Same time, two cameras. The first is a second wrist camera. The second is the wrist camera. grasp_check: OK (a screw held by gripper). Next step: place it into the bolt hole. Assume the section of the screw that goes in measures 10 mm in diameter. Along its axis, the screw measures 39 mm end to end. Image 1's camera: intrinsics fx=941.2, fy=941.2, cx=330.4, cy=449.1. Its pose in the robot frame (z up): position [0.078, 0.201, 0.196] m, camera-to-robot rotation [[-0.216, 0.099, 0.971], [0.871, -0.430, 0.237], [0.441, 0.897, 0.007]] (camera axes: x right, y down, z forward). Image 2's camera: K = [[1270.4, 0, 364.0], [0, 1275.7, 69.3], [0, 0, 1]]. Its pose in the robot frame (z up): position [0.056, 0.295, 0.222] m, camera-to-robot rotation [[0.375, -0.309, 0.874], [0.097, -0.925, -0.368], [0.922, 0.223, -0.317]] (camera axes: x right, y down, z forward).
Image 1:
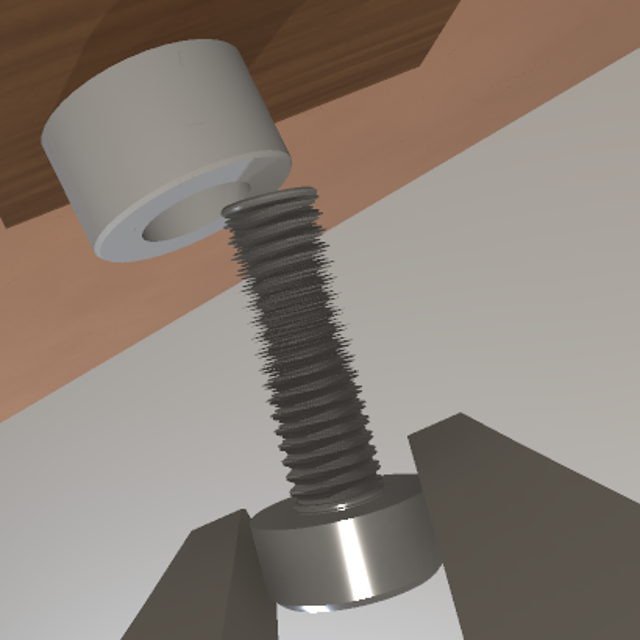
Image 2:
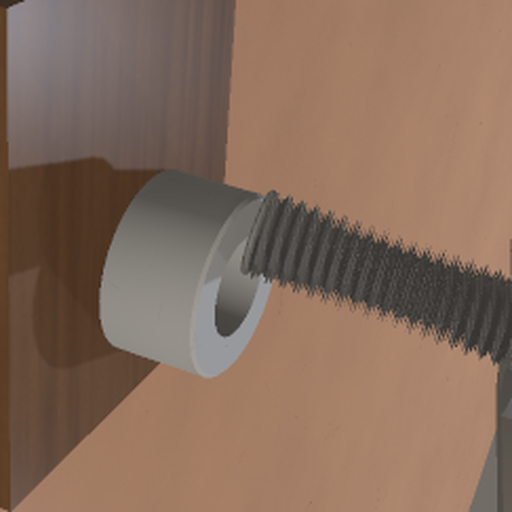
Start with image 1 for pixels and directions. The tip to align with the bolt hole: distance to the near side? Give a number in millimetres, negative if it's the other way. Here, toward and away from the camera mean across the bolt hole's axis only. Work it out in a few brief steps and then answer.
Image 1: tip at (268, 198), bolt hole at (196, 212)
Image 2: tip at (255, 231), bolt hole at (239, 286)
Let g be the gap along the axis, d the offset away from image 1's camera, and s the offset to the right in image 1
s ≈ 6.7 mm
In image 1 it looks 1.8 mm out along the axis: 0.96 g + 0.27 d - 0.01 s = 1.8
In image 2 it looks -6.1 mm across the axis (down is positive): -0.76 d - 0.65 s = -6.1
Solving: g = 1.3 mm, d = 2.3 mm
So: 2.3
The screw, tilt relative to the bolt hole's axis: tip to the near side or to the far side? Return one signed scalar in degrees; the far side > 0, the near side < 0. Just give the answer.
-8
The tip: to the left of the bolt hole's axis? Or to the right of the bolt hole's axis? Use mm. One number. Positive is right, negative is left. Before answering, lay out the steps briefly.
Tip at (268, 198), bolt hole at (196, 212)
Gap along the axis ≈ 1.3 mm
Pushed straight in, it lands at (262, 187)
Its miss has a component of 69.9 px right
Scale that way ≈ 10.38 px/mm
Offset = 69.9 / 10.38 = 6.7 mm
So: 6.7
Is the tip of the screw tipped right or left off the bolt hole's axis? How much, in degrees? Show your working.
Tip at (268, 198)
30 mm back along its center line: (338, 492)
If it were straight, that would be at (403, 475)
The difference has a component of 66.6 px left
At about 10.01 px/mm, that's 66.6 / 10.01 = 6.7 mm
Its back end leans asin(6.7 / 30) = 13° that way, so its tip points right
So: 13° right
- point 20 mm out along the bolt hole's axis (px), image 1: (289, 401)
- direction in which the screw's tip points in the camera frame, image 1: [-0.23, -0.96, -0.15]
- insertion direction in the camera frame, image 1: [-0.44, -0.90, -0.01]
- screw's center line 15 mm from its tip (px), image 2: (386, 277)
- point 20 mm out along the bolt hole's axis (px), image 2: (408, 339)
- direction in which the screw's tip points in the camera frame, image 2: [-0.94, -0.32, 0.07]
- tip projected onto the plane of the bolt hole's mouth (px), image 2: (245, 227)
